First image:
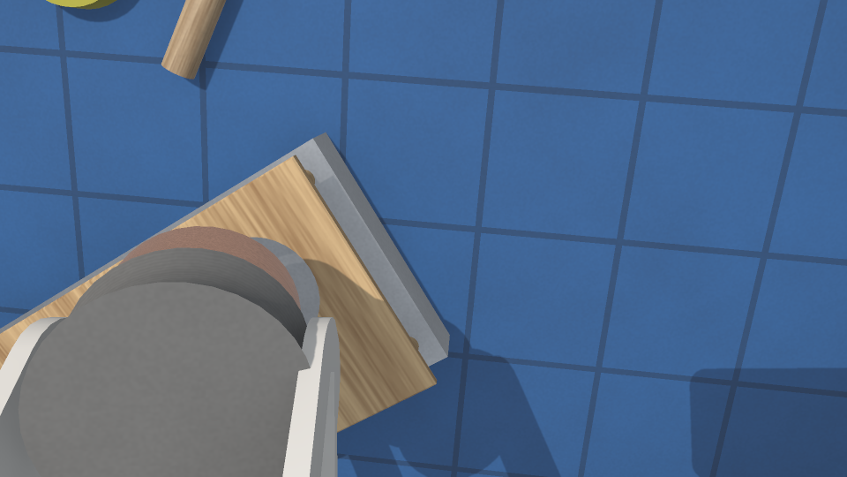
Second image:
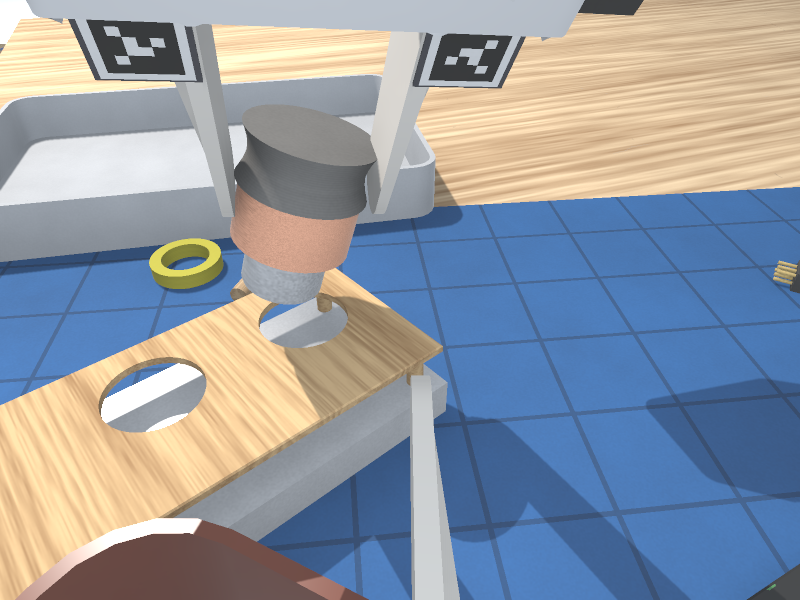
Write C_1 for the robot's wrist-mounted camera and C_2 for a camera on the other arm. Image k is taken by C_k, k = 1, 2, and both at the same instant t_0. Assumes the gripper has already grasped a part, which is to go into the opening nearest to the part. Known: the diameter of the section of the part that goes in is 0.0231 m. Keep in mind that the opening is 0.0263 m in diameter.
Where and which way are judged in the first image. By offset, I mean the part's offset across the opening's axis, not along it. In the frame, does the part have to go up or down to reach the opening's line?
It has to go down in the frame.

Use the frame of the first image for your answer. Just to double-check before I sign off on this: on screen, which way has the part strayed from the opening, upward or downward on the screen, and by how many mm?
Upward, 5.4 mm

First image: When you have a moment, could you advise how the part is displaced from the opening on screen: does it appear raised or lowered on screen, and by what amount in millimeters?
Raised, 5.4 mm

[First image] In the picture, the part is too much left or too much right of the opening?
Too much left

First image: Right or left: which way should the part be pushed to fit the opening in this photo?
It should be pushed to the right.

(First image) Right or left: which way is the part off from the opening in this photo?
It's off to the left.

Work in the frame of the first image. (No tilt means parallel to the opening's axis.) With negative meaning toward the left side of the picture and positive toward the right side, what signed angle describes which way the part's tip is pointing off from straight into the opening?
-17°

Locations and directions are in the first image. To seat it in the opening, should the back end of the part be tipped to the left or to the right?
left

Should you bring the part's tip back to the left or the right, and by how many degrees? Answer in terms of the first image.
The right, 17°
